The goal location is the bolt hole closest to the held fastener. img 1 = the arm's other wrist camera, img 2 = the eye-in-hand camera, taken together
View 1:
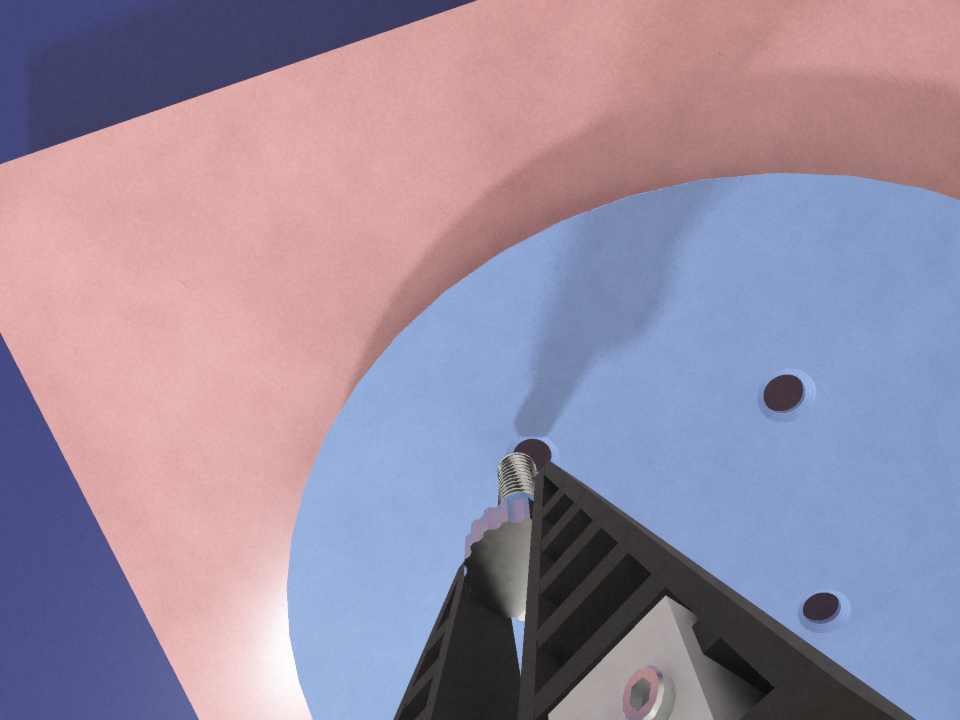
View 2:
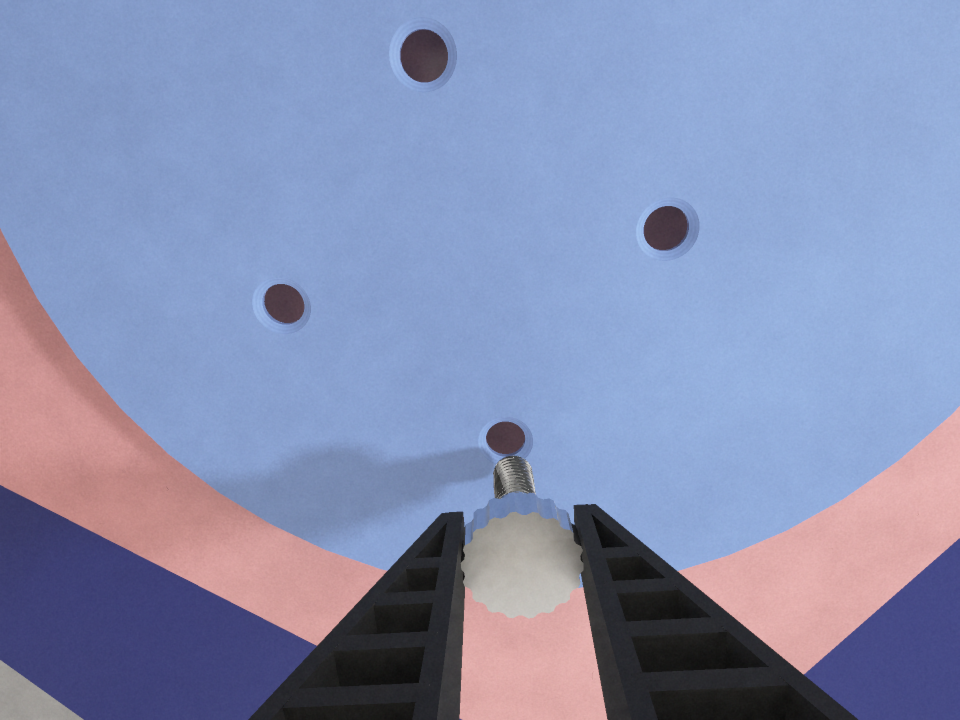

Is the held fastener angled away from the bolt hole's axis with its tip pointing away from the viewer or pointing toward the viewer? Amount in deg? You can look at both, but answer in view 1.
toward, 3.7°
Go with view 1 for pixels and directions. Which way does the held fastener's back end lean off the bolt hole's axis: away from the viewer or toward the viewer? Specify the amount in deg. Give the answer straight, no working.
away, 3.7°
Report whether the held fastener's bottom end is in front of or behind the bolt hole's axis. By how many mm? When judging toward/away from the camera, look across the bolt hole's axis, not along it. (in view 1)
in front, 1.6 mm
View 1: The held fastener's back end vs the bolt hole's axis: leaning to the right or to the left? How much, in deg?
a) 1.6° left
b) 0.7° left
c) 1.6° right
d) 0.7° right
c
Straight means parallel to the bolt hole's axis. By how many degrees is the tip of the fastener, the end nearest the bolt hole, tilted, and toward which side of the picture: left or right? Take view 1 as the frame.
1.6° to the left
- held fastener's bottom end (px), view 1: (516, 468)
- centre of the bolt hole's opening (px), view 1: (532, 459)
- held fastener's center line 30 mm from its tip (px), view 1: (522, 541)
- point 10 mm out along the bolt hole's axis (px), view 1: (533, 476)
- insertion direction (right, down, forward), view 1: [0.05, -0.28, 0.96]
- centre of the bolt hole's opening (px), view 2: (505, 441)
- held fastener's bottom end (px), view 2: (512, 472)
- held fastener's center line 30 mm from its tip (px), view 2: (519, 538)
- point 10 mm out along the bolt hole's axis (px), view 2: (505, 460)
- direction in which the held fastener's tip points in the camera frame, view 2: [0.00, -0.29, 0.96]
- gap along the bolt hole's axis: 8.5 mm
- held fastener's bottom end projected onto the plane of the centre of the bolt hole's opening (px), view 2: (512, 455)
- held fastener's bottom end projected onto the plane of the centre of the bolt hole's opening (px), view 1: (516, 454)
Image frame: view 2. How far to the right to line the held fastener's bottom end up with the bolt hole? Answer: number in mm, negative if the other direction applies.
-1.6
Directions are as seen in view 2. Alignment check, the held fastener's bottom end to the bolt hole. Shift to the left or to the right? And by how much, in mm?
left, 1.6 mm
